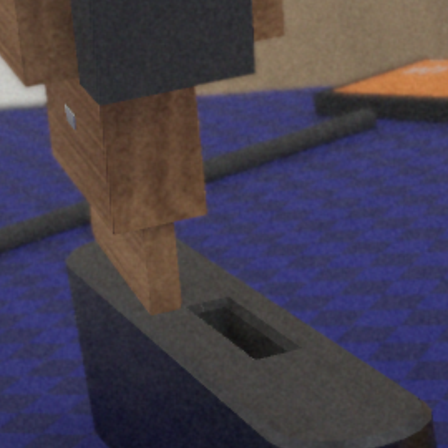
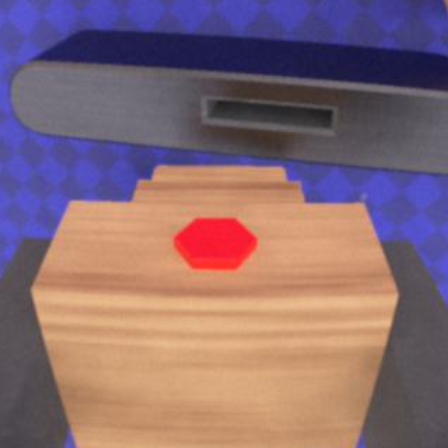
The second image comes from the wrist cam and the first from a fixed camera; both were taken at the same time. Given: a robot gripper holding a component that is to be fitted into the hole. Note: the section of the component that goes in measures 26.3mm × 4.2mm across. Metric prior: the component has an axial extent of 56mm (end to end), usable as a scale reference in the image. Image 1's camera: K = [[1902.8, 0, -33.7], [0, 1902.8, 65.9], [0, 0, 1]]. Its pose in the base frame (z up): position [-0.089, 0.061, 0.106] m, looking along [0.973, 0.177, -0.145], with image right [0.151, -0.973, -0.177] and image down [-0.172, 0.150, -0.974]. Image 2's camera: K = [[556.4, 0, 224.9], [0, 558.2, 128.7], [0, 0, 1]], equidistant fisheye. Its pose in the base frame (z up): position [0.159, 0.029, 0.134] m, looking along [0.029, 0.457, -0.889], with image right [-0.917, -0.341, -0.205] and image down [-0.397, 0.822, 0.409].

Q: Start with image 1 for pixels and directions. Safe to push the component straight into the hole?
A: Not yet. Swing the component's rear end 3 deg to the left and 11 deg away from the viewer, pivoting on its tip. Shift the component 12.6 mm to the right and 5.4 mm toward the viewer. Then push it straight in.
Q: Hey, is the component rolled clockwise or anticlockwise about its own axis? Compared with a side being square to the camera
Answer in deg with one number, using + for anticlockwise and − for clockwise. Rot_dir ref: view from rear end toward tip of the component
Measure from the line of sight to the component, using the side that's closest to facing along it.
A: 15
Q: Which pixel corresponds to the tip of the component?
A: [136, 273]
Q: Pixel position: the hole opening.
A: [240, 326]
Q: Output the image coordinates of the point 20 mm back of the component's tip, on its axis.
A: [121, 136]
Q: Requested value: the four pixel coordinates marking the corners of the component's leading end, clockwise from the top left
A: [95, 240], [122, 234], [180, 308], [150, 315]
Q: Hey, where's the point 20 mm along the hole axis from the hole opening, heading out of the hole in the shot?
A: [216, 180]
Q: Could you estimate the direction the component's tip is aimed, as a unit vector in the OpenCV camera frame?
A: [0.13, 0.93, 0.34]
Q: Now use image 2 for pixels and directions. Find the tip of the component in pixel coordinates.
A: [219, 175]
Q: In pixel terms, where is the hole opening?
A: [268, 115]
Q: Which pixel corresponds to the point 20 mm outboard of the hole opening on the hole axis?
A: [252, 160]
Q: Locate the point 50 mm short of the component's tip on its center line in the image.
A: [215, 360]
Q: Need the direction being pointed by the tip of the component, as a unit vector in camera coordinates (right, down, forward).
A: [0.00, -0.41, 0.91]
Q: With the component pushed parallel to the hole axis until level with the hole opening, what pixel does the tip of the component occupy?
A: [227, 157]
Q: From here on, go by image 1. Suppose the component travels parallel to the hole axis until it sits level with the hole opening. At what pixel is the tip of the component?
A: [145, 328]
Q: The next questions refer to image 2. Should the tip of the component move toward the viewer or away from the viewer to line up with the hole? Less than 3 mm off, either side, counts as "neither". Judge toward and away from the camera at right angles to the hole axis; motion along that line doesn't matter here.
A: Toward
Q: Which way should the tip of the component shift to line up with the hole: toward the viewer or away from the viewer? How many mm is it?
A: Toward, 12.8 mm
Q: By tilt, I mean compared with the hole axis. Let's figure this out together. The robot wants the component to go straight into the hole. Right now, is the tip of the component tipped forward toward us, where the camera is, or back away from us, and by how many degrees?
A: Back away from us, 4 degrees.
